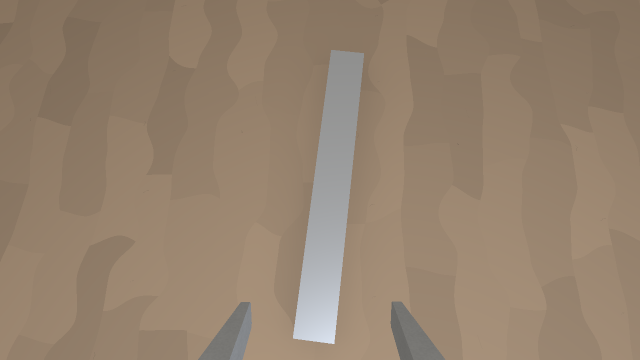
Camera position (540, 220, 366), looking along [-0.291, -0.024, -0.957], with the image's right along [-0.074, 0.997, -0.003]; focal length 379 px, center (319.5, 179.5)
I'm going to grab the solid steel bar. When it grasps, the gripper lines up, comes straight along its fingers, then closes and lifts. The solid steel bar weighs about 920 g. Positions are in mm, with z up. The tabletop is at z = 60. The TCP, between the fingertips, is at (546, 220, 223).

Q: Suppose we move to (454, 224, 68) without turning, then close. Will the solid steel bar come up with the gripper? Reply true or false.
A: true

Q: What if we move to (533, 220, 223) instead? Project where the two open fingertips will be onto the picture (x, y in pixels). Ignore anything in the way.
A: (255, 275) and (391, 274)
